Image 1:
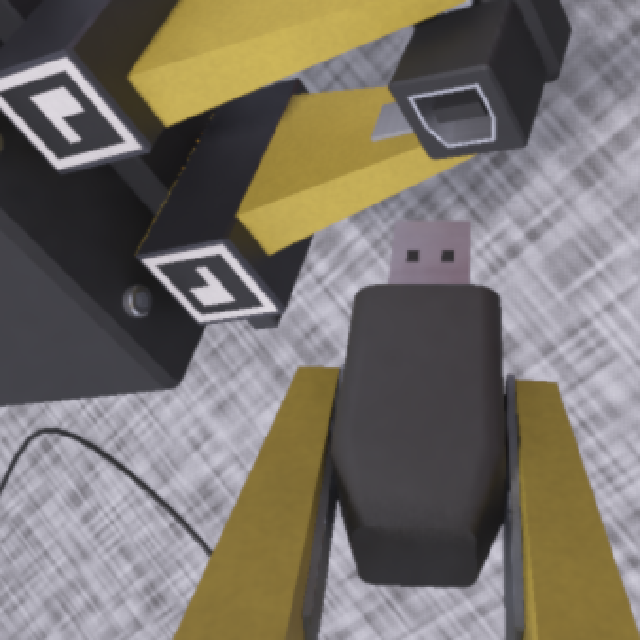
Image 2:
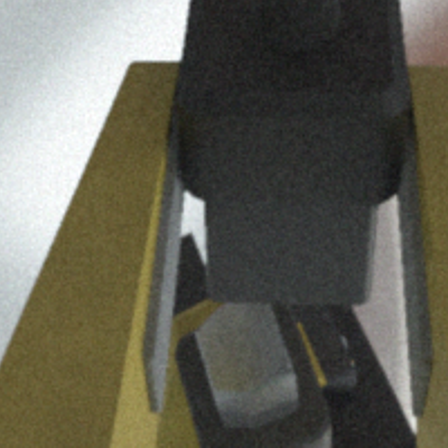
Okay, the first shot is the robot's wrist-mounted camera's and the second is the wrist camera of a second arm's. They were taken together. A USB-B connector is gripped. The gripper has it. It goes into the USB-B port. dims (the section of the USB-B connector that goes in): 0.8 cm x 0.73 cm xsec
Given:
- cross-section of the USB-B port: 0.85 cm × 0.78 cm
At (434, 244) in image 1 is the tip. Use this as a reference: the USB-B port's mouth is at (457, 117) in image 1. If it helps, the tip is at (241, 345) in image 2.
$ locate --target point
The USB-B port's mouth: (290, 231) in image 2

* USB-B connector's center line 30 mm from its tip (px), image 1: (419, 493)
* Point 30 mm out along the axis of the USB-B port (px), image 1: (378, 326)
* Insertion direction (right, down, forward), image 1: [0.28, -0.69, 0.67]
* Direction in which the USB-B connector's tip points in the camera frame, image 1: [0.05, -0.60, 0.80]
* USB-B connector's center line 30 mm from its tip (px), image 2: (261, 428)
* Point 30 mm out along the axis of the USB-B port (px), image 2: (286, 428)
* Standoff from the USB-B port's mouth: 15.9 mm
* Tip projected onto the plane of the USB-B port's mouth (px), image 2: (239, 233)
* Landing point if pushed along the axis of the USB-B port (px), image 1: (469, 143)

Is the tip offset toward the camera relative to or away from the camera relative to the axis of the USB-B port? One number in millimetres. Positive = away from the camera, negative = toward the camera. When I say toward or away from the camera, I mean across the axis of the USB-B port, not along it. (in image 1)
+3.5

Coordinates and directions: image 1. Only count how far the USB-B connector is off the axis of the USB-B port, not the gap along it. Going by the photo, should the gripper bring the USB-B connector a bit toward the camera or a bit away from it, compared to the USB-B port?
A bit toward the camera, 3.5 mm.

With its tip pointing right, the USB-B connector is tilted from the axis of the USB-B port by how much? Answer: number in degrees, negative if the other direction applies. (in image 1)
-11

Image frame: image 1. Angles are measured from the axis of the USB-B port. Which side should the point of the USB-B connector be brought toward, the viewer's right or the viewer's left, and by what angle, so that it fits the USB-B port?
The viewer's right, 11°

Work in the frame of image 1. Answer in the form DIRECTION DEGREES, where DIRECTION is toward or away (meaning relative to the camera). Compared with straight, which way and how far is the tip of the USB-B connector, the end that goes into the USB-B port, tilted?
away 12

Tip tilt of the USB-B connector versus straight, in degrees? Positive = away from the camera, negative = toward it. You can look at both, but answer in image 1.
+12°

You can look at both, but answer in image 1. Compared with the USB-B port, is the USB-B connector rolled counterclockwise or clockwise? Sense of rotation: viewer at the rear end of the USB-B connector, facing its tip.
Clockwise

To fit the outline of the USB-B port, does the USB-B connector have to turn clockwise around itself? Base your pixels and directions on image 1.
No

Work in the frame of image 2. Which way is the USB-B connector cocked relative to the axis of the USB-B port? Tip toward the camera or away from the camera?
Toward

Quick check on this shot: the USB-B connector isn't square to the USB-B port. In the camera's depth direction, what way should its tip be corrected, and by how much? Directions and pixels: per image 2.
Away from the camera, 16°
